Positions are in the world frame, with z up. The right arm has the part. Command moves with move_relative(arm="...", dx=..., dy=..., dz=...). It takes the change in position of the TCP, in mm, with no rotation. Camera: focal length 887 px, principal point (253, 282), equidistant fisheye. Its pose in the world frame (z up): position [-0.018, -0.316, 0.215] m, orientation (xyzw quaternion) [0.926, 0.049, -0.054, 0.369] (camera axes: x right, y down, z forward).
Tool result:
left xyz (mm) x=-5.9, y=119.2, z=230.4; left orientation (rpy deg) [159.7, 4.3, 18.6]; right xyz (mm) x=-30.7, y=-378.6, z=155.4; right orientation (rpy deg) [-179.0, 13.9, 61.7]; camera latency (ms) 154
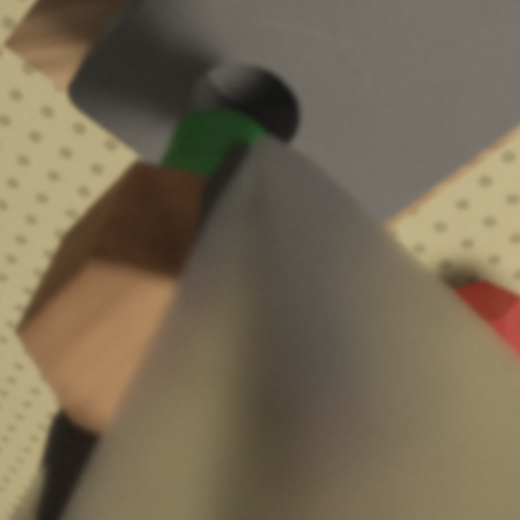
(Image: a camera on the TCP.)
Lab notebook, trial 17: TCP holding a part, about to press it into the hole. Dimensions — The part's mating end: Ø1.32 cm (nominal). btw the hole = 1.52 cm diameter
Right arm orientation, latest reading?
[-179.0, 13.9, 61.7]

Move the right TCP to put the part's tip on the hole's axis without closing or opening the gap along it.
move_relative(arm="right", dx=1.4, dy=-0.4, dz=0.0)
